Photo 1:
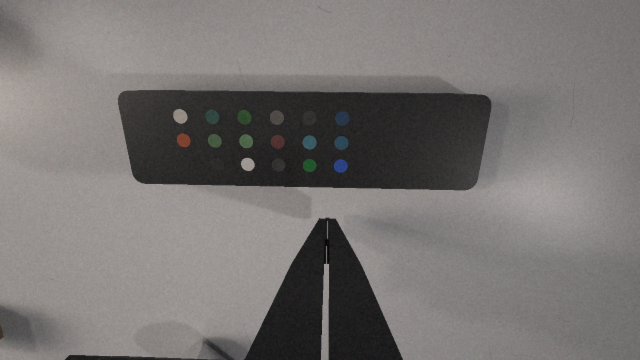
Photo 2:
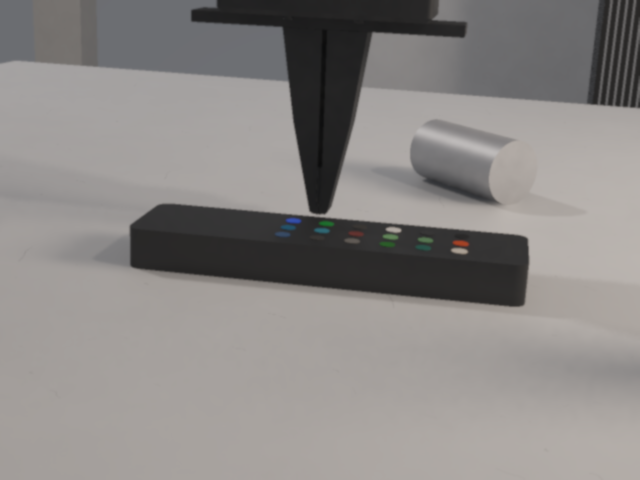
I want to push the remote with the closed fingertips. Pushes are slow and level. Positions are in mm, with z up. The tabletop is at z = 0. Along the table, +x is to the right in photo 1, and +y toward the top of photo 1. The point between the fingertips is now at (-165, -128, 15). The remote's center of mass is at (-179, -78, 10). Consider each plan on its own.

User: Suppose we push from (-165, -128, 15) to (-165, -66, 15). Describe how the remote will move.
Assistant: It slides, and turns counterclockwise by about 25° (seen from above).

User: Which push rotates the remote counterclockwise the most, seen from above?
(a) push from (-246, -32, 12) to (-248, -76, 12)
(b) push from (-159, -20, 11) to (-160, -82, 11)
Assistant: (a)

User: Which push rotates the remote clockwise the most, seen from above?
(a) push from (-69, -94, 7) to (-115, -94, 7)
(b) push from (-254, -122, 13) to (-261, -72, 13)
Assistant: (b)
